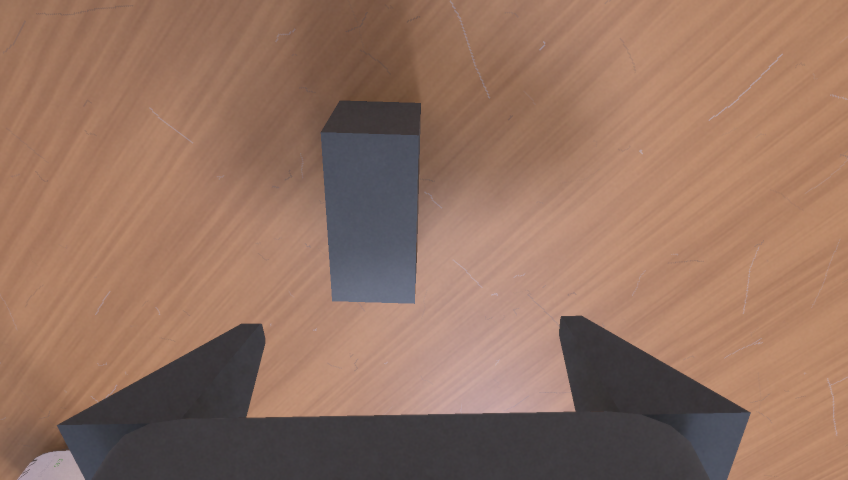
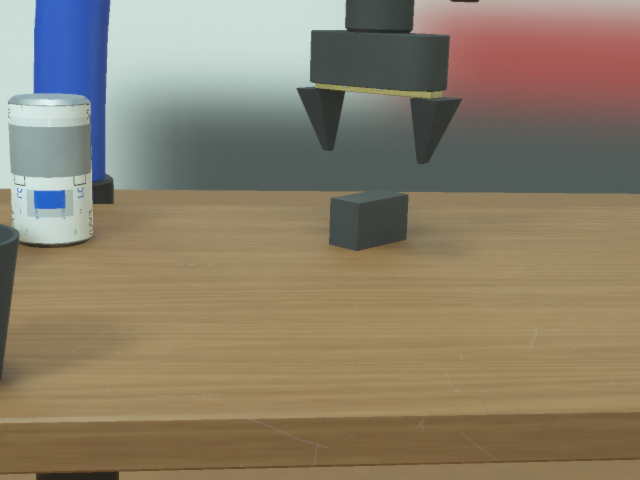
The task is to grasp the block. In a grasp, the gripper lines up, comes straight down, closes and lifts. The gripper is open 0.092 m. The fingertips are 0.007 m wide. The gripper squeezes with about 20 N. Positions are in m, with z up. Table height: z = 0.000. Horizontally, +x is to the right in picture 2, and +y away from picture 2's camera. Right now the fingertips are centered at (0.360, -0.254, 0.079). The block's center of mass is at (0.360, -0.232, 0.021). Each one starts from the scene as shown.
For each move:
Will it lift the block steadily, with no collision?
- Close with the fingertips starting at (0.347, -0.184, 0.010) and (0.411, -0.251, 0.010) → Yes.
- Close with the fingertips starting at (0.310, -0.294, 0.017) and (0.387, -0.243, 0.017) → No.
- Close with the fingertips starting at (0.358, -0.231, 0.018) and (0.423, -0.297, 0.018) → No.
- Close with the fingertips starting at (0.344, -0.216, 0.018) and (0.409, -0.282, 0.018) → Yes.
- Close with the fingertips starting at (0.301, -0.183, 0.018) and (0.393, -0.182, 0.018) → No.
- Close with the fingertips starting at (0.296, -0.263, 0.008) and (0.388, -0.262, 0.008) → No.
